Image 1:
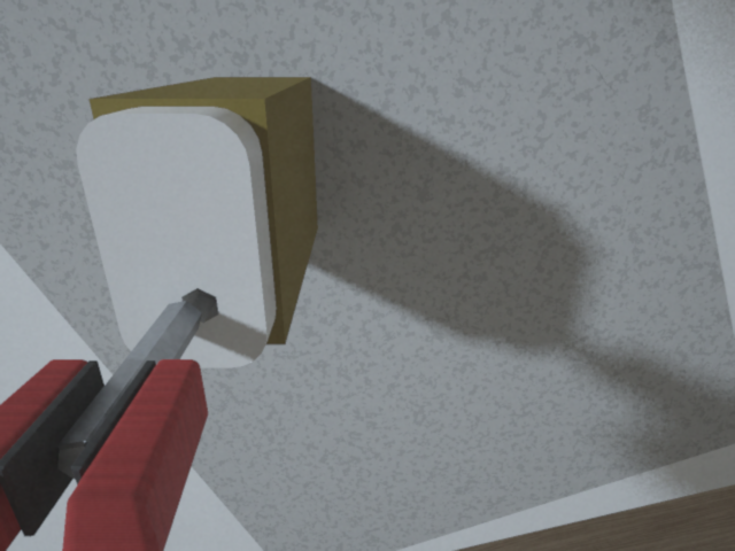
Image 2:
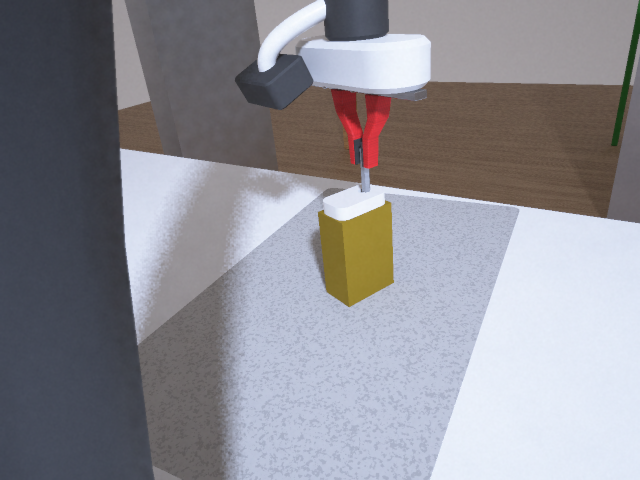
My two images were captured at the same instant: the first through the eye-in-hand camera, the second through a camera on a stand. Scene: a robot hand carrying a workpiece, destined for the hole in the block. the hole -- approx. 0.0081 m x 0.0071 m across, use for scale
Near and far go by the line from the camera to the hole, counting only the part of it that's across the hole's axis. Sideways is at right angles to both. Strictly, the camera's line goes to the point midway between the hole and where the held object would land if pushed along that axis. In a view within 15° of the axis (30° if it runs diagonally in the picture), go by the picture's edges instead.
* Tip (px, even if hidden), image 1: (184, 315)
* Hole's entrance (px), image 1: (200, 305)
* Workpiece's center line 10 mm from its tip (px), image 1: (166, 342)
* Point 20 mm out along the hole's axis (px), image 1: (162, 363)
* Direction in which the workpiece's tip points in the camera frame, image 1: [0.00, -0.42, 0.91]
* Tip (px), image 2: (366, 190)
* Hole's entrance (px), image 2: (361, 190)
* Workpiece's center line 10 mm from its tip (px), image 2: (365, 180)
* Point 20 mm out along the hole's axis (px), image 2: (360, 169)
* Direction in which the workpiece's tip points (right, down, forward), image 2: [0.09, 0.88, 0.46]
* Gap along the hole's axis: 0 mm
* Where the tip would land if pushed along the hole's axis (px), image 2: (366, 191)
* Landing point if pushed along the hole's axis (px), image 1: (184, 315)
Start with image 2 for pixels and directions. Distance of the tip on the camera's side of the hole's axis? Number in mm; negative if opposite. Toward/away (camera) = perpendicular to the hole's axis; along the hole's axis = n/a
+1
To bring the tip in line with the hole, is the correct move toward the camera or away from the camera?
Away
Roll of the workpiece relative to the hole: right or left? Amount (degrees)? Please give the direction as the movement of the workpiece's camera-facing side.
18° left
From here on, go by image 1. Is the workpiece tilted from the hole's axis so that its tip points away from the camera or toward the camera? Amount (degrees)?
0°
